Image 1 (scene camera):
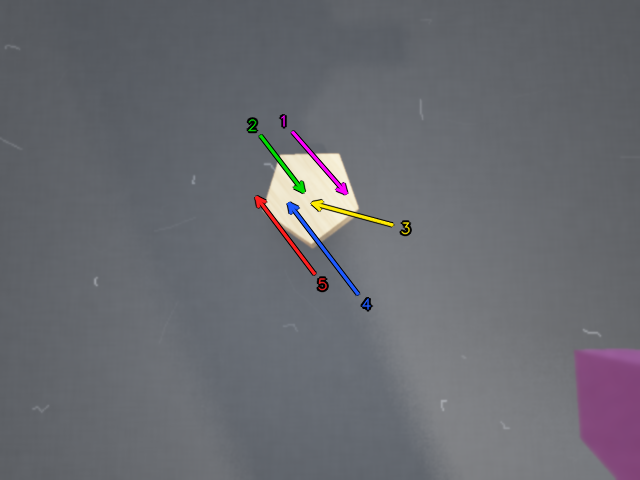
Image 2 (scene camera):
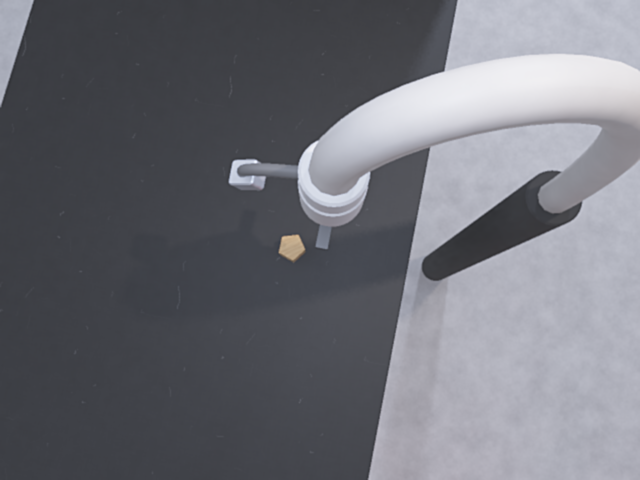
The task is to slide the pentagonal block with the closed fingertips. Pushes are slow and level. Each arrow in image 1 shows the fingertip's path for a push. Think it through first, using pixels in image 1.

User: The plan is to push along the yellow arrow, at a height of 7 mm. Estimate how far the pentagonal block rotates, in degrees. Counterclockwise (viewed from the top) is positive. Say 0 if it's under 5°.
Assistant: Center of mass: [311, 199]
Path: [392, 224] to [313, 203]
The line of the push goes through the center of mass.
That leaves almost no lever to turn it.
Answer: 0
